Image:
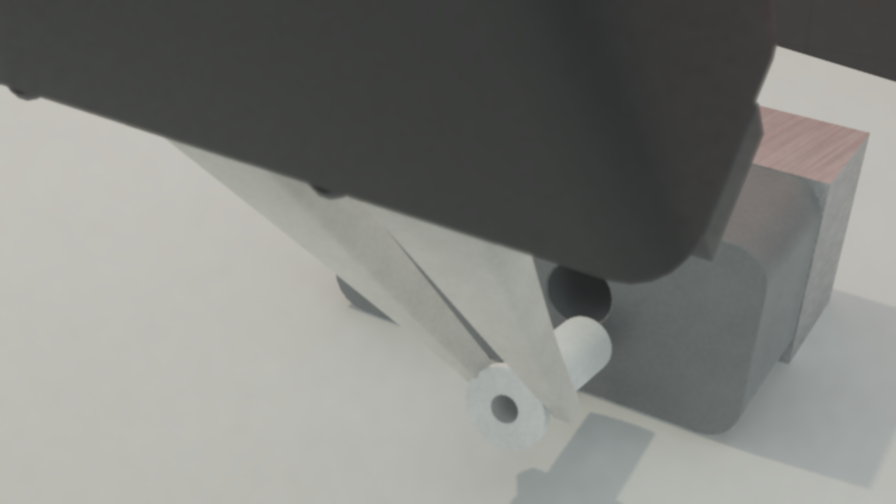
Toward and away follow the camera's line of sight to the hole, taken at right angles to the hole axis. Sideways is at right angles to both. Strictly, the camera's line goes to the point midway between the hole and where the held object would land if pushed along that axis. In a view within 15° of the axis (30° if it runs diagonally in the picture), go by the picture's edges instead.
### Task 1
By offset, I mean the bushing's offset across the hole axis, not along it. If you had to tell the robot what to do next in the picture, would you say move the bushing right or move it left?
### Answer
I'd say move it left.
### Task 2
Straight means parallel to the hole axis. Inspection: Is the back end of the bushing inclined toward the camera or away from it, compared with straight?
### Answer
The back end is inclined 5° toward the camera.
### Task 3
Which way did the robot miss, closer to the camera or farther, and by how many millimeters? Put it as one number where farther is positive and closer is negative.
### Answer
+3 mm
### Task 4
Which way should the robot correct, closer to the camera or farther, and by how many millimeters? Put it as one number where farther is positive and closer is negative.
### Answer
-3 mm
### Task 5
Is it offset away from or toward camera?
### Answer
Away
